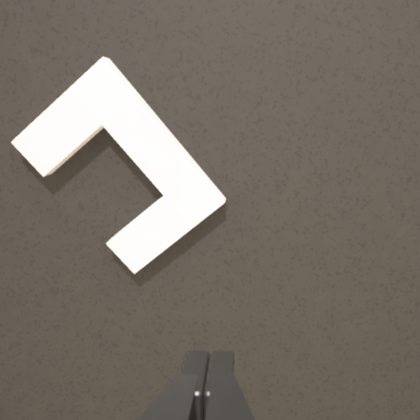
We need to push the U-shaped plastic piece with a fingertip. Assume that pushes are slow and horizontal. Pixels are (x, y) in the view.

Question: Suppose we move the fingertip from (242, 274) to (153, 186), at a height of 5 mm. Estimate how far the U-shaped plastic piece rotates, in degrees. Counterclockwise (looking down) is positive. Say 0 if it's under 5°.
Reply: 0
